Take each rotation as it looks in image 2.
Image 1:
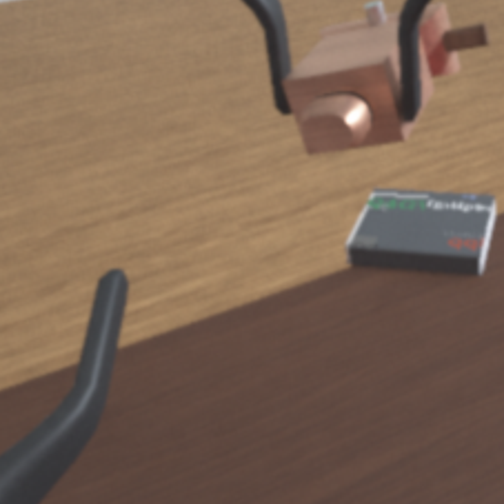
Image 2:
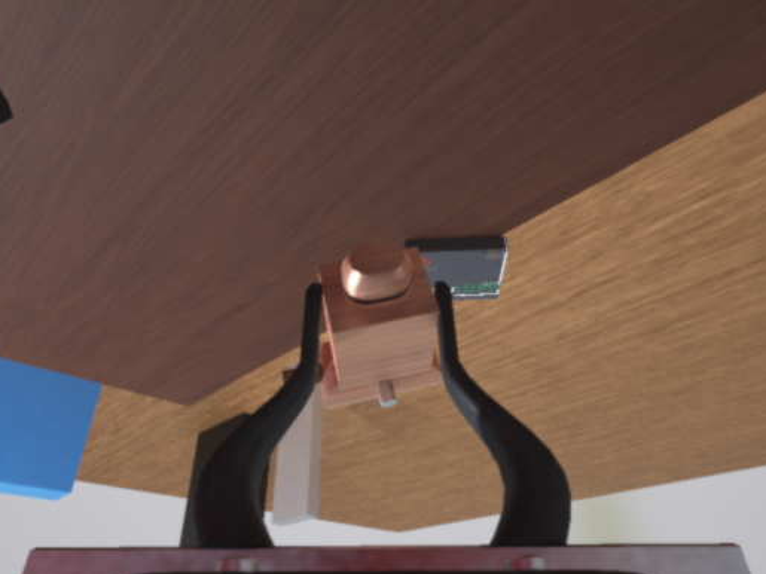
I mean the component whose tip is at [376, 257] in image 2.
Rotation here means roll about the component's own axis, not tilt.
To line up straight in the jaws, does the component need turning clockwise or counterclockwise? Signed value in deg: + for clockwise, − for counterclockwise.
13

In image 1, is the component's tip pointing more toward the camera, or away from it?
Toward

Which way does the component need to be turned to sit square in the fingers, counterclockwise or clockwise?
Clockwise
